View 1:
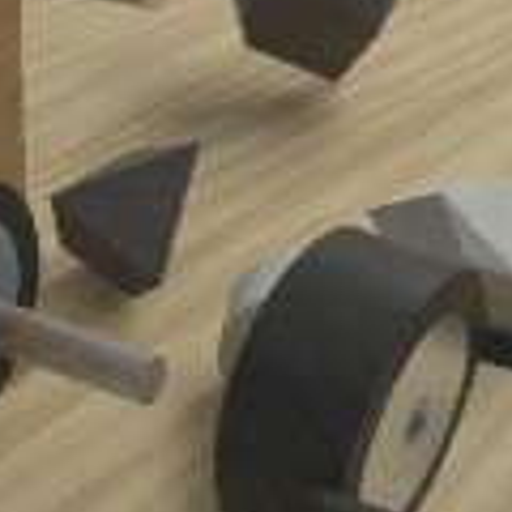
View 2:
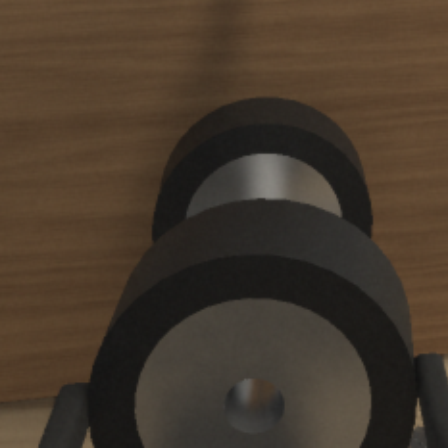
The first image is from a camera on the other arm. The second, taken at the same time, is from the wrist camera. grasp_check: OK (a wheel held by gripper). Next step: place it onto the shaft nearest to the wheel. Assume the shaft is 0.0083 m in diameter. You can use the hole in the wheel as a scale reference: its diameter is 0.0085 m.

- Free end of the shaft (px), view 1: (153, 380)
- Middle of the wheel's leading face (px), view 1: (297, 375)
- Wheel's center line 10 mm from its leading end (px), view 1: (359, 400)
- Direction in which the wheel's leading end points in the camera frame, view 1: [-0.87, -0.34, 0.35]
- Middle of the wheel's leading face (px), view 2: (265, 333)
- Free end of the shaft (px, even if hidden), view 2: (264, 314)
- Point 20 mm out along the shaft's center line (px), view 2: (264, 375)
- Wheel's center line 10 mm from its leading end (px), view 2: (259, 369)
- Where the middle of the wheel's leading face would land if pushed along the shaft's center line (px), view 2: (264, 266)
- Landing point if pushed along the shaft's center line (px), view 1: (155, 328)
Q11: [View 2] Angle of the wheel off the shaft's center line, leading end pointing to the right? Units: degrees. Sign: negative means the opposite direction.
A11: +4.7
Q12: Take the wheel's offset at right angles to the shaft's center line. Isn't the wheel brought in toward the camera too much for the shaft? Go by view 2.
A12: Yes
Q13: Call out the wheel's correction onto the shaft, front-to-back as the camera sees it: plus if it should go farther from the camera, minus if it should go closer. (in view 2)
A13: +9 mm
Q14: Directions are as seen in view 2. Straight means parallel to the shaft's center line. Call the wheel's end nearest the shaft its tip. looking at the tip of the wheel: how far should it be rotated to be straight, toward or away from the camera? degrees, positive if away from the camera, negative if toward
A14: +1.8°
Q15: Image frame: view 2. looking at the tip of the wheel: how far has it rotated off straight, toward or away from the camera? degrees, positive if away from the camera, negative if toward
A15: -1.8°
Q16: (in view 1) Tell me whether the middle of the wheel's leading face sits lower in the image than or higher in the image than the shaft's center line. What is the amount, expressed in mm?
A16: 8 mm higher
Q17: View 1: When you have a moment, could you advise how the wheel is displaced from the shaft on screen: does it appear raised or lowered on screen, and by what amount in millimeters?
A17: Raised, 8 mm
